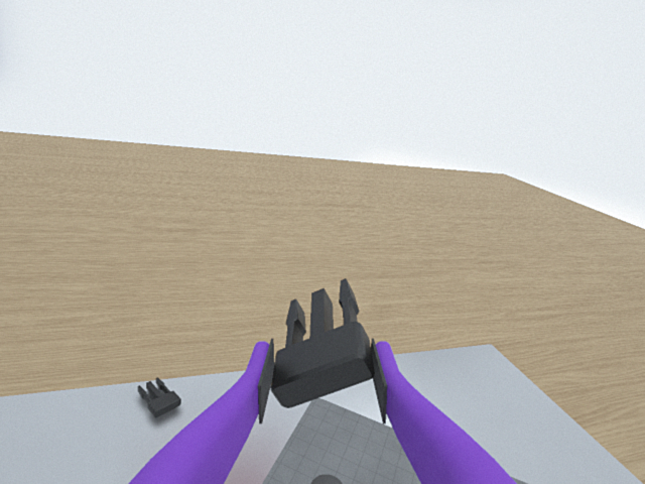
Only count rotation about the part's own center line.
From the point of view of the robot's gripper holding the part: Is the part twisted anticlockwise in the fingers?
yes
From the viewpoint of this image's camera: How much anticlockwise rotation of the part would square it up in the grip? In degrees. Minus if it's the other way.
-26
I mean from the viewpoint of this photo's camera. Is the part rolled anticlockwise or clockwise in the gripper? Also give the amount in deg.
anticlockwise, 26°
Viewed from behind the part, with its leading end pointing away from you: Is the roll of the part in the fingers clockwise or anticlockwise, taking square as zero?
anticlockwise
